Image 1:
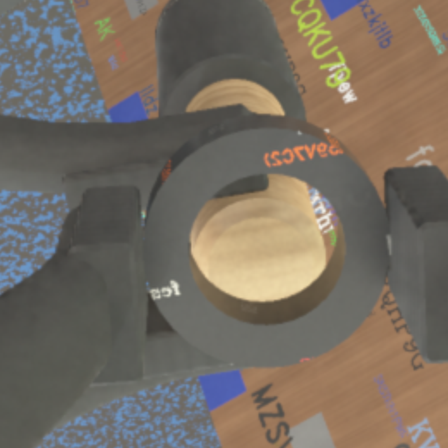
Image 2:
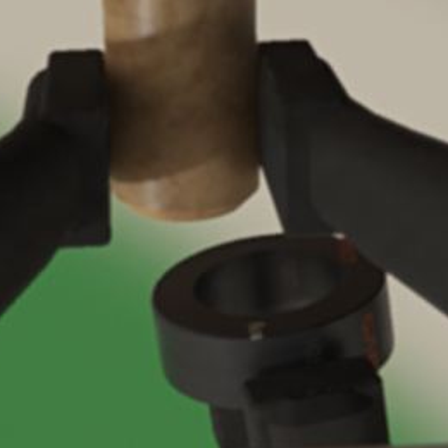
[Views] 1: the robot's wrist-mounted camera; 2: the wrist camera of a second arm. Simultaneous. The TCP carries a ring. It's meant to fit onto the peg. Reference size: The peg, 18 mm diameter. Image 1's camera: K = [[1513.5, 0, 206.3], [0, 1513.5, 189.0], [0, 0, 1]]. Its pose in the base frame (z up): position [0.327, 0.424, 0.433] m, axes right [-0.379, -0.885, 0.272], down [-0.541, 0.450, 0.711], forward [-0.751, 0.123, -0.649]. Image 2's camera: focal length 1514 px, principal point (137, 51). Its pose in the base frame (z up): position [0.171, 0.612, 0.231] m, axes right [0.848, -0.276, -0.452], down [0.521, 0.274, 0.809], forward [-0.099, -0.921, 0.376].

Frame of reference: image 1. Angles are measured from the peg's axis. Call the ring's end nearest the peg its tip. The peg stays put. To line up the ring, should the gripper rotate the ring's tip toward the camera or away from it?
Rotate the tip 6.6° toward the camera.
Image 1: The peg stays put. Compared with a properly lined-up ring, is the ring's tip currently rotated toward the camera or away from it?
The tip is rotated 6.6° away from the camera.
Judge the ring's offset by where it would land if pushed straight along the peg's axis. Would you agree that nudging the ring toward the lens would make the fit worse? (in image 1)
Yes
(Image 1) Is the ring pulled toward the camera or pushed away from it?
pulled
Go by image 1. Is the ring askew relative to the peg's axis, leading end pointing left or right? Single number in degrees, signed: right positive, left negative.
0.0
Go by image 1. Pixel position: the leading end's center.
(262, 229)
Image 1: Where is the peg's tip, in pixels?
(260, 266)
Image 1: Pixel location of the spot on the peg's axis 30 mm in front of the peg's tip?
(280, 367)
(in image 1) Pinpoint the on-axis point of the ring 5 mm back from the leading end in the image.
(264, 240)
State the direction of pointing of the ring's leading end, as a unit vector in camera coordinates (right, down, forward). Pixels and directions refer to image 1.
[-0.02, -0.23, 0.97]
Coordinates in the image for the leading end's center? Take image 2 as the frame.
(267, 280)
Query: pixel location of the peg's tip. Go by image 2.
(186, 199)
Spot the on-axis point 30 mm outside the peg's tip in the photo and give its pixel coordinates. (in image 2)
(193, 421)
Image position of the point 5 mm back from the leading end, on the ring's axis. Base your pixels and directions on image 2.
(272, 316)
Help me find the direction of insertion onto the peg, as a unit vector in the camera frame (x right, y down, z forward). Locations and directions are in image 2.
[-0.04, -0.96, -0.27]
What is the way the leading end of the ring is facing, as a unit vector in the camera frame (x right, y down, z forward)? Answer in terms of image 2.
[-0.15, -0.95, -0.27]
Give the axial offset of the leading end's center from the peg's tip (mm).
12 mm
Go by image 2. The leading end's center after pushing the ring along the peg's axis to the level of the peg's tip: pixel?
(265, 193)
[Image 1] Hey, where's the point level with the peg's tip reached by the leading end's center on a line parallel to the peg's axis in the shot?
(255, 197)
